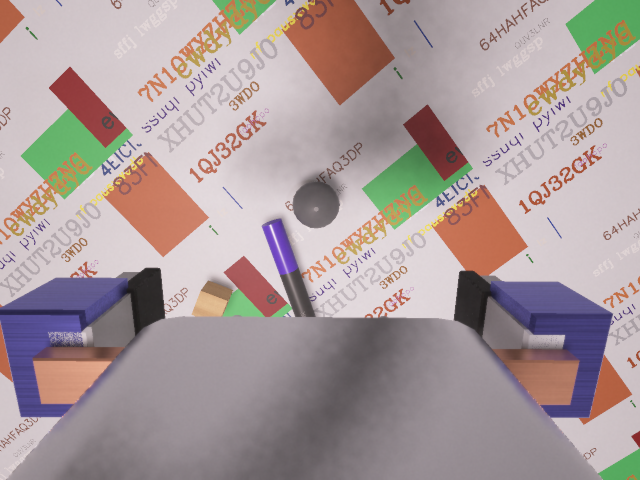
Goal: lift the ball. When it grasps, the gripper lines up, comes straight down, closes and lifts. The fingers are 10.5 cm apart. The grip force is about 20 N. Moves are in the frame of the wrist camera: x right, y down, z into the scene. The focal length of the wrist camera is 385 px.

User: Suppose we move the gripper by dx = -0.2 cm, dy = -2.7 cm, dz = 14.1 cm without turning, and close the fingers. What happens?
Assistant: It slips out of the fingers as they lift.

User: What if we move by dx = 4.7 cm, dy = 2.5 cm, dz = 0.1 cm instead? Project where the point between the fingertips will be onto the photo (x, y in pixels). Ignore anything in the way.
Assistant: (440, 371)

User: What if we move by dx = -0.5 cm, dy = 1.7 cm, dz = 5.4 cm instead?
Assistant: (303, 319)

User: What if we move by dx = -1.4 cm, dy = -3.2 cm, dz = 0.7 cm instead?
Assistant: (275, 213)

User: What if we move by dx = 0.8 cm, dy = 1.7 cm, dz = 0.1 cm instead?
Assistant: (333, 348)

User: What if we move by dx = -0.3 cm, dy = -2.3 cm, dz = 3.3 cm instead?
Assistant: (306, 237)

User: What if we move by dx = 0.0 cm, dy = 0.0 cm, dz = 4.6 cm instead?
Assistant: (313, 286)

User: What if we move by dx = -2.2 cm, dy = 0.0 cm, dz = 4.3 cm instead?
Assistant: (266, 287)

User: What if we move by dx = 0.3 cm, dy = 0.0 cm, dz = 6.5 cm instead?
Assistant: (319, 282)
